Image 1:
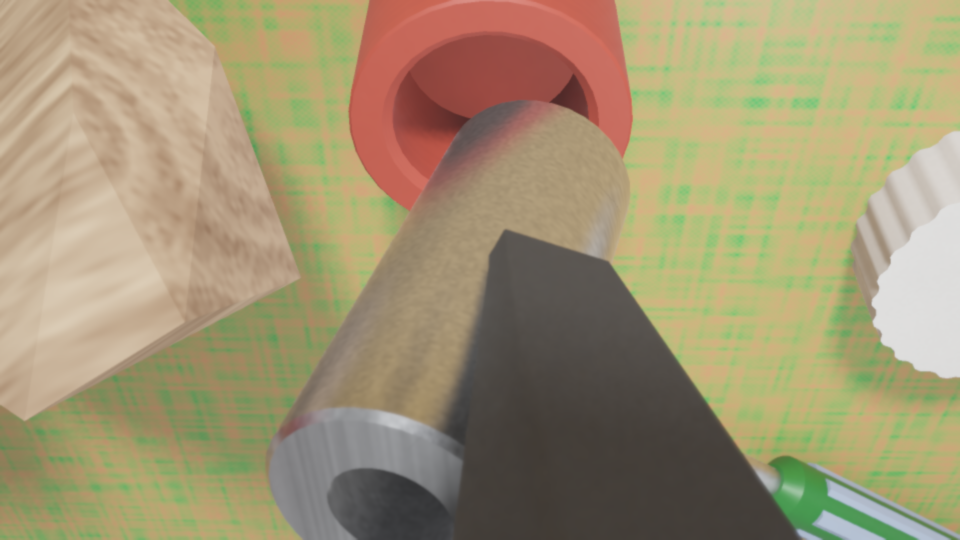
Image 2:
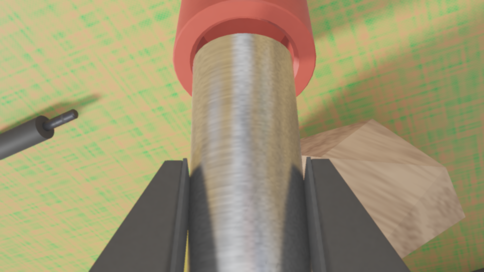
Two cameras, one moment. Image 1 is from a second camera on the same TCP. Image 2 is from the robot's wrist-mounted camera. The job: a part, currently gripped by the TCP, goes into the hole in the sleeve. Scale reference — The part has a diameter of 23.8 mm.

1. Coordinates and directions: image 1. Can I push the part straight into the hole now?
No. Tilt the part's tail end 15° to the right and 6° further from the camera, pivoting on its tip. Move the part 5.9 mm to the left and 2.3 mm nearer to the camera. Then push it straight in.
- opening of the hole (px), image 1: (490, 127)
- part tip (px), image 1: (536, 185)
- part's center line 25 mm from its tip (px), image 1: (481, 308)
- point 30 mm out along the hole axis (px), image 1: (487, 287)
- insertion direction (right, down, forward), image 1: [0.02, -0.69, 0.73]
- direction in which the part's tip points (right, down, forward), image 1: [0.28, -0.59, 0.76]
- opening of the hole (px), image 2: (244, 64)
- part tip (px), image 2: (243, 66)
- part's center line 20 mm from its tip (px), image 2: (245, 139)
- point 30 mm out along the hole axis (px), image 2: (245, 147)
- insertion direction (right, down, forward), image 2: [0.00, -0.71, 0.71]
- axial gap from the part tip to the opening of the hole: 9.3 mm
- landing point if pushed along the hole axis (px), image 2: (242, 43)
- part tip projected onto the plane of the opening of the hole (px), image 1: (534, 141)
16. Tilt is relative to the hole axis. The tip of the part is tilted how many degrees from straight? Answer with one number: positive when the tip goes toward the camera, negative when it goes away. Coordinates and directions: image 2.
+16°
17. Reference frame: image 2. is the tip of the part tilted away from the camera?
no
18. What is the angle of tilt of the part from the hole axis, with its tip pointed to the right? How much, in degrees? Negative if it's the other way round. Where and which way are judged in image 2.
-1
